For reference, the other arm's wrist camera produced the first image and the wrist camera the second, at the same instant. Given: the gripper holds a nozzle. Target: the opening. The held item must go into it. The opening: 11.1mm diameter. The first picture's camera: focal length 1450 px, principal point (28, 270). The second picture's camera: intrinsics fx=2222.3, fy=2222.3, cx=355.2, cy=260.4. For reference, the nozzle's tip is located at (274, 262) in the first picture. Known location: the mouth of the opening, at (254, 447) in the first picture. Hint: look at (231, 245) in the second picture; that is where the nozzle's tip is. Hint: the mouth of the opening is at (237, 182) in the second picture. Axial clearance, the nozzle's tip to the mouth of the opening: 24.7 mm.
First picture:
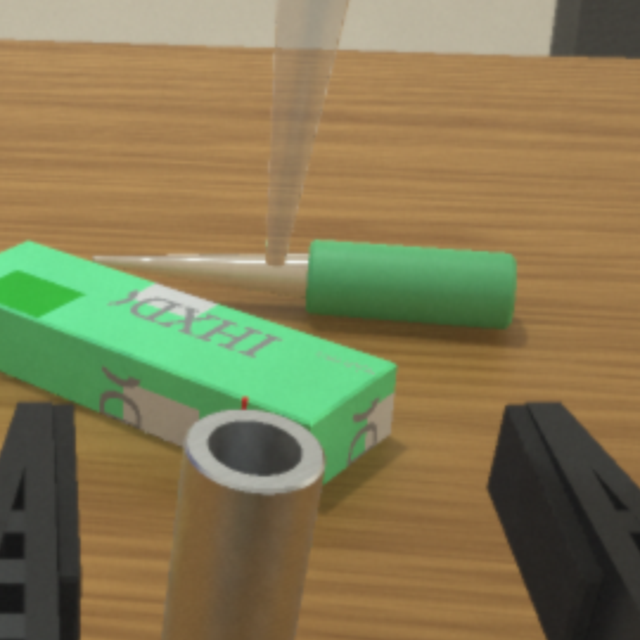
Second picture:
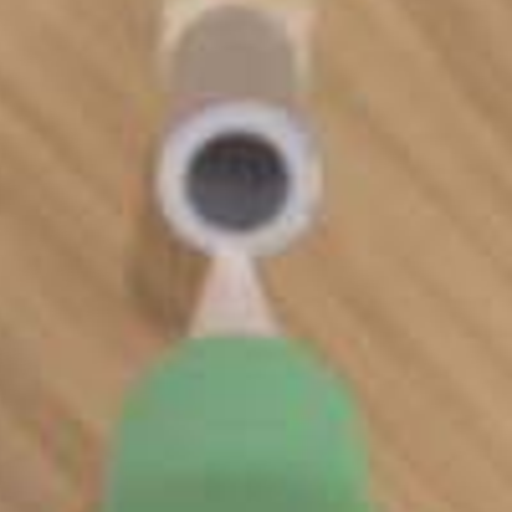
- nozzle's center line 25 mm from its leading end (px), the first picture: (306, 44)
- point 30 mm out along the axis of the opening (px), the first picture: (288, 218)
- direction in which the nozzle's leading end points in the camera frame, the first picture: [-0.04, 0.88, 0.48]
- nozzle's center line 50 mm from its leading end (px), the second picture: (233, 442)
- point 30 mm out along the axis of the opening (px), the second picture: (239, 265)
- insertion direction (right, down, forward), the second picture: [-0.06, -0.28, 0.96]
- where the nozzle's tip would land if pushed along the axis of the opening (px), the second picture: (230, 178)
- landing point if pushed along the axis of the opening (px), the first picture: (248, 448)

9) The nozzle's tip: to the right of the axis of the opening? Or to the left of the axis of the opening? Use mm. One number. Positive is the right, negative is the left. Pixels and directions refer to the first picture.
-0.8

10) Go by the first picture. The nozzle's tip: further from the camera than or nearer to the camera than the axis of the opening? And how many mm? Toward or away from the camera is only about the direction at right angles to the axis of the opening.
nearer, 0.3 mm

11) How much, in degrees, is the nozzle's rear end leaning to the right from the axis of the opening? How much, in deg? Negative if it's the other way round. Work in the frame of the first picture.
0.0
